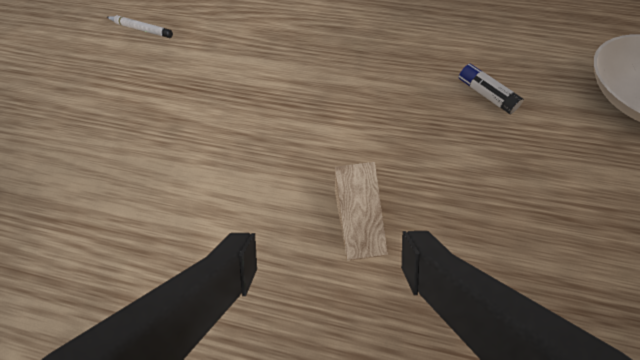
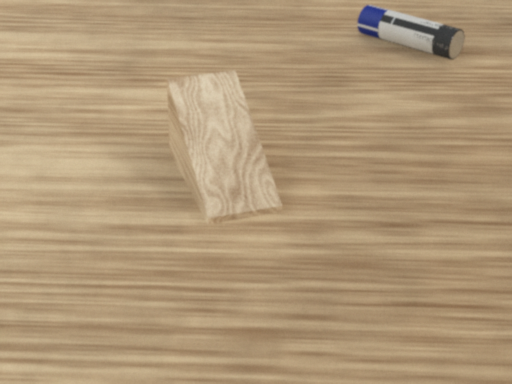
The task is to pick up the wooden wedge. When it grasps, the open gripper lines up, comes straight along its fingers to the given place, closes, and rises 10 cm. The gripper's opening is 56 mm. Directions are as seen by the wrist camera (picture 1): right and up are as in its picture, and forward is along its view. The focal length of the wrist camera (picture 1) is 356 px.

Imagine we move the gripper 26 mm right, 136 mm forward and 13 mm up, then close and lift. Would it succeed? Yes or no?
No

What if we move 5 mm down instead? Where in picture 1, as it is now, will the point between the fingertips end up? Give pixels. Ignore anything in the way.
(328, 264)

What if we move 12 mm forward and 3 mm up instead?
(328, 237)
